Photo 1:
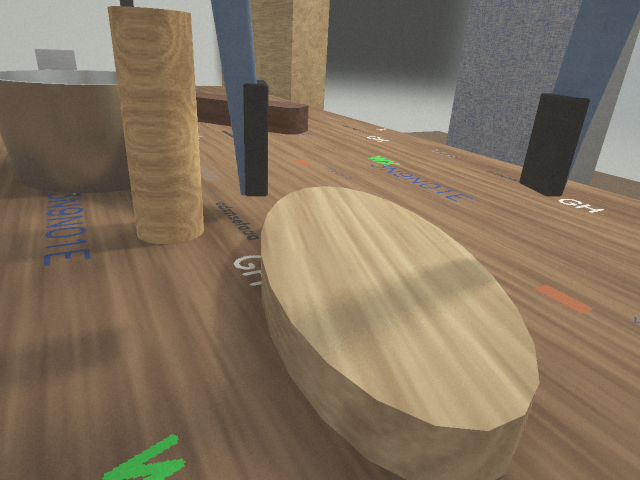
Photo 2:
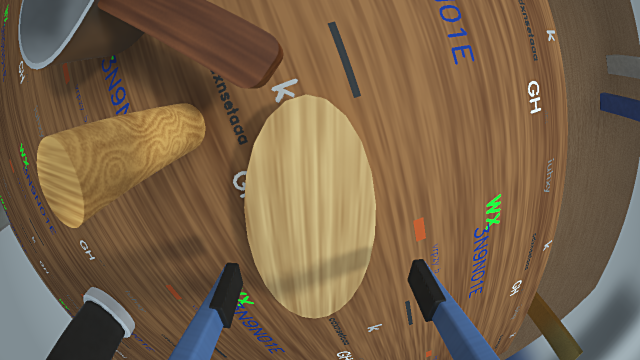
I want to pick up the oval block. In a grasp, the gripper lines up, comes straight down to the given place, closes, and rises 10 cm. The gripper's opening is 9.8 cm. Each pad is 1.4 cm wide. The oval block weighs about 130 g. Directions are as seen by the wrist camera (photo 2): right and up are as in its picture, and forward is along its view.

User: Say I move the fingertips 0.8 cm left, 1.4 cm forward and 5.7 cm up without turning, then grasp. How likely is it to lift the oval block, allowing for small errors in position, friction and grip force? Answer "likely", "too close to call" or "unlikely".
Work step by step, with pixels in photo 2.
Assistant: Open fingertips: (232, 174) and (392, 174)
Their height above the table: 1.3 cm
Way in: clear.
The fingers overlap it by 0.6 cm from their tips.
Width at the pads: 7.5 cm
Once gripped, the pads press on it about 10° from head-on.
Weight: about 130 g
Center of mass: (310, 229), 4.1 cm horizontally from the middle of where it's gripped
The pads can hold that.
Answer: likely

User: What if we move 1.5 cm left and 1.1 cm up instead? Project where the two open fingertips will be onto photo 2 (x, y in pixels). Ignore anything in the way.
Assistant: (216, 254) and (387, 255)

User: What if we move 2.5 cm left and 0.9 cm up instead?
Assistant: (201, 255) and (369, 258)
